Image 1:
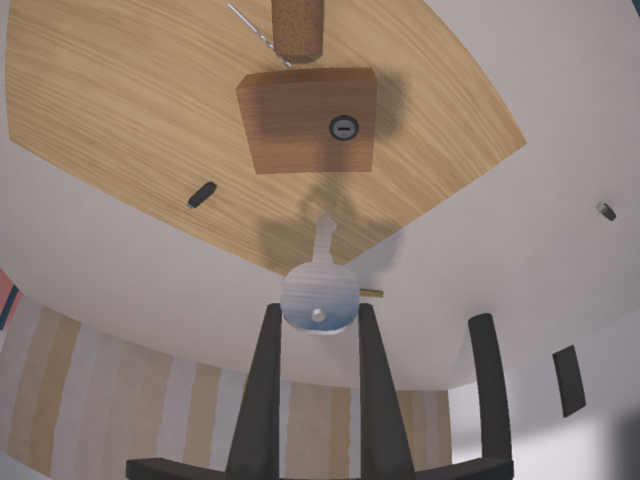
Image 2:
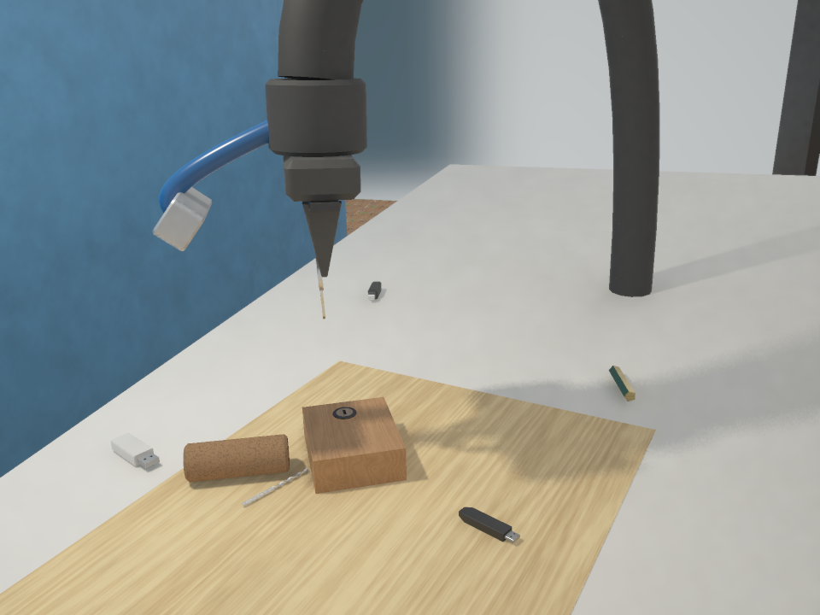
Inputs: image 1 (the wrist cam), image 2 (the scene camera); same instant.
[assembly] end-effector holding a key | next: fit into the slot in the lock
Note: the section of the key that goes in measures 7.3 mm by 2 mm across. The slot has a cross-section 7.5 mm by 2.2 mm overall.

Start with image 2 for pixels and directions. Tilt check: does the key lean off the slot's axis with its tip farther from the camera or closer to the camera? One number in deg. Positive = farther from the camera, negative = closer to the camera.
3
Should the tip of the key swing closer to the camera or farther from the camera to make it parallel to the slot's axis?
closer
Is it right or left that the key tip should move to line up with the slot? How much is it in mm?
10.7 mm right
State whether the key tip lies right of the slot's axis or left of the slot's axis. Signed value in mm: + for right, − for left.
-10.7
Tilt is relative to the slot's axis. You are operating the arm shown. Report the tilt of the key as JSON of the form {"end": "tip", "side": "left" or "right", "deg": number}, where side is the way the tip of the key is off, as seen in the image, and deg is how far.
{"end": "tip", "side": "right", "deg": 2}
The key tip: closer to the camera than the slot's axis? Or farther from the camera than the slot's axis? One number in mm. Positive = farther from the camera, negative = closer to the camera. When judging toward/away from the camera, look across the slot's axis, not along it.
-9.2
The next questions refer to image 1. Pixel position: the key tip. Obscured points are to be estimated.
[328, 214]
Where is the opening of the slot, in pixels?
[344, 129]
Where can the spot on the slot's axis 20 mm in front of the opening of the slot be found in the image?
[345, 146]
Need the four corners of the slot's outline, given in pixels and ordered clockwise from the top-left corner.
[338, 127], [350, 127], [350, 130], [338, 130]
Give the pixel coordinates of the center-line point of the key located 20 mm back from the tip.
[324, 256]
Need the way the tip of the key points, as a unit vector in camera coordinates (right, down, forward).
[0.08, -0.76, 0.64]
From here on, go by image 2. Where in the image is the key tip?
[324, 318]
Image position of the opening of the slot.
[344, 412]
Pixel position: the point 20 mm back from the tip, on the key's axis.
[321, 293]
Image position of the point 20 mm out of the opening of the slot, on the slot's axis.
[343, 389]
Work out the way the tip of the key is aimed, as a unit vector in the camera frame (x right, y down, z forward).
[0.05, 0.91, 0.40]
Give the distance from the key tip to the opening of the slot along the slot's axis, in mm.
84.1
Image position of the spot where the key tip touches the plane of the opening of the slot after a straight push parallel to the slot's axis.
[331, 419]
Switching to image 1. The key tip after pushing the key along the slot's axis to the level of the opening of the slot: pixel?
[330, 112]
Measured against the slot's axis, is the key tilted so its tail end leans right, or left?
left
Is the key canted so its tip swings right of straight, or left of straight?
Right
